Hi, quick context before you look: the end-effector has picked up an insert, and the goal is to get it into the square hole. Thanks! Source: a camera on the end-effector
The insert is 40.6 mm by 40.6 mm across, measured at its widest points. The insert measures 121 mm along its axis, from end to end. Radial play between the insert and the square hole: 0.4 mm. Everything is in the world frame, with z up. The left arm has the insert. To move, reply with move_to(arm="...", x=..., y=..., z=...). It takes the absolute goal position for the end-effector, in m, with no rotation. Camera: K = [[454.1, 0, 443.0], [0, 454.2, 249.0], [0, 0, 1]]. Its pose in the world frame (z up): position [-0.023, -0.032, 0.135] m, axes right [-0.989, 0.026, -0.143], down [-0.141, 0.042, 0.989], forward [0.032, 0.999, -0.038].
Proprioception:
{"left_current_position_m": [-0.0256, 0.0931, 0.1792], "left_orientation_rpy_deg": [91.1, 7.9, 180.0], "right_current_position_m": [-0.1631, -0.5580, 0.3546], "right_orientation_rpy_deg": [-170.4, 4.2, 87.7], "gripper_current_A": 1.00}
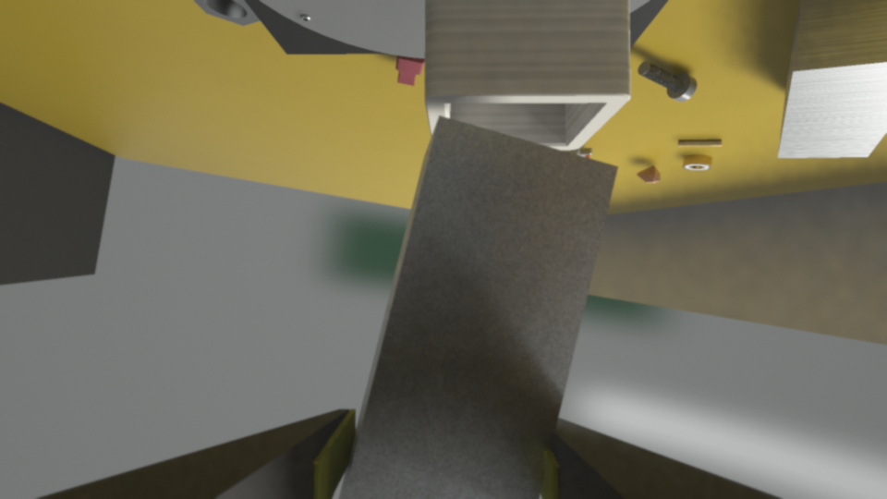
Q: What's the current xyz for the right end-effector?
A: [-0.1631, -0.5580, 0.3546]
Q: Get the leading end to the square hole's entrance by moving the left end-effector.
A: move_to(arm="left", x=-0.0288, y=0.1187, z=0.1623)
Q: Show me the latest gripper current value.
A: 1.00 A
